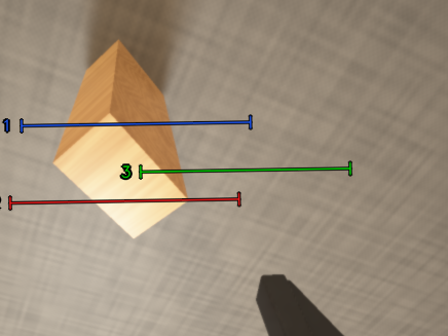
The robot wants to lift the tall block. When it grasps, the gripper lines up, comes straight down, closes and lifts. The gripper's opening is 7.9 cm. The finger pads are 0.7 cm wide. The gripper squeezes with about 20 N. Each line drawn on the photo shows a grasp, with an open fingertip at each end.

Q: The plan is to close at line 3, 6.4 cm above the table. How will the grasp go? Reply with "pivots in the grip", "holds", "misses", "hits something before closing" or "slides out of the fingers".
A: hits something before closing
